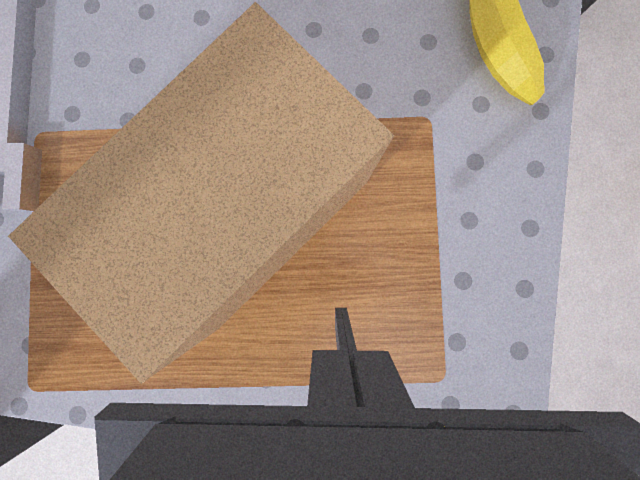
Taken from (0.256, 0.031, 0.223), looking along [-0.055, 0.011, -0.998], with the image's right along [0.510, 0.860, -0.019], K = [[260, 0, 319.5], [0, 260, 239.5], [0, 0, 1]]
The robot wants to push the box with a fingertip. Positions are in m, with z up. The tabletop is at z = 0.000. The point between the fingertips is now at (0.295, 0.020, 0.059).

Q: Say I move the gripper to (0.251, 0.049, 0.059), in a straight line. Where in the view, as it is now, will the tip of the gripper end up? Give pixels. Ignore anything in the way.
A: (344, 231)

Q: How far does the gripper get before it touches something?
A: All the way
